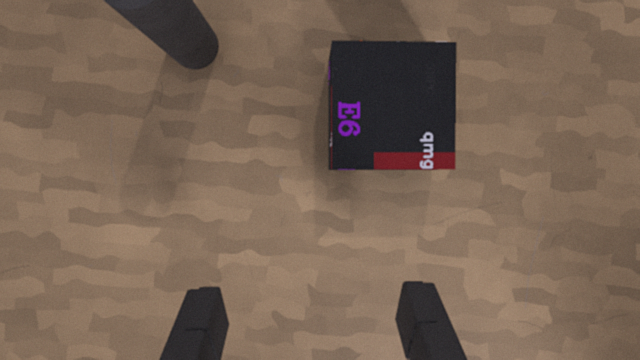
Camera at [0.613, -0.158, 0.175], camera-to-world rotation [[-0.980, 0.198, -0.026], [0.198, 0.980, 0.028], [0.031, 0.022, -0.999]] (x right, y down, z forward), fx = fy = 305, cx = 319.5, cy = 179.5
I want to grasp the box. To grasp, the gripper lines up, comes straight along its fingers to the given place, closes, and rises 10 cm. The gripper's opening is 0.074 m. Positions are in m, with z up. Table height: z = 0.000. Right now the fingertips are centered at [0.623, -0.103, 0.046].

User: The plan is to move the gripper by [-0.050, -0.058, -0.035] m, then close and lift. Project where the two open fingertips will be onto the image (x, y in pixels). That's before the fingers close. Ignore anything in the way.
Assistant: [313, 153] and [448, 151]

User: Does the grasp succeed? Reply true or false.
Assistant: true
